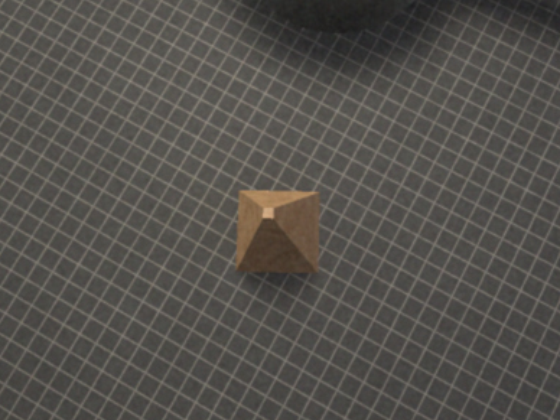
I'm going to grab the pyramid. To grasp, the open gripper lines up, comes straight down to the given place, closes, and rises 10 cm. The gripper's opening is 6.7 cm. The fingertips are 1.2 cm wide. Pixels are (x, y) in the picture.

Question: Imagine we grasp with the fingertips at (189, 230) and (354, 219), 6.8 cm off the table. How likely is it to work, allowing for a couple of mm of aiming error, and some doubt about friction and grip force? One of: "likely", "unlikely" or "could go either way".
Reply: could go either way
